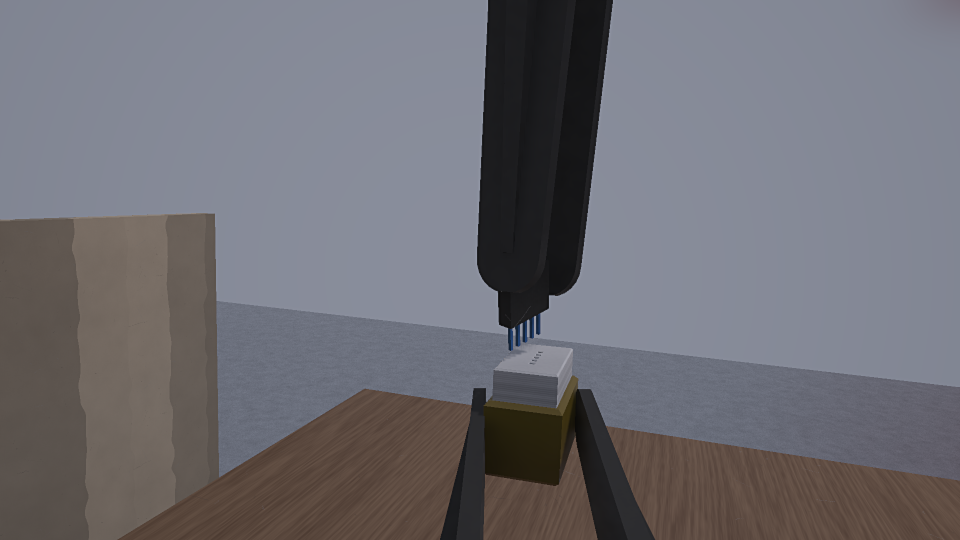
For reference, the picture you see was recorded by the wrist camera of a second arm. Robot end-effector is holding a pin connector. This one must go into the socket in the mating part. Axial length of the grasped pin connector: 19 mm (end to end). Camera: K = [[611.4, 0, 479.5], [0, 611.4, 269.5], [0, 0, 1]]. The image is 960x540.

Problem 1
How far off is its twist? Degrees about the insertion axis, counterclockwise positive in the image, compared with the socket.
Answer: -27
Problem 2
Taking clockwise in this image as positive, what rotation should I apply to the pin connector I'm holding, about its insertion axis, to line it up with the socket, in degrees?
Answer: -27°
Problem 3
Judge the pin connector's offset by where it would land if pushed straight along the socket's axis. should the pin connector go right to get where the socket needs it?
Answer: yes
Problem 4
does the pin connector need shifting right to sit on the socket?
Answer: yes
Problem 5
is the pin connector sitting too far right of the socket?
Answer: no
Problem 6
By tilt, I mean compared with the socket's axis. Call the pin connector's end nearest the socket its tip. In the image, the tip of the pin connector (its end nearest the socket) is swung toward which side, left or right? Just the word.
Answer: right
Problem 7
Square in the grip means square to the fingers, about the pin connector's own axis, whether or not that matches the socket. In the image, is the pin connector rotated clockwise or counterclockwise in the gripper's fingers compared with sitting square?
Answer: clockwise
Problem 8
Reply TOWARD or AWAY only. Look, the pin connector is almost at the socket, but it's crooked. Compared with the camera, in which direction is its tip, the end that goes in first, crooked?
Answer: AWAY
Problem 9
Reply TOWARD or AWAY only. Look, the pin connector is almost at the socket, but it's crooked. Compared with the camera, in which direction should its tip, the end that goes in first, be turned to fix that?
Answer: TOWARD
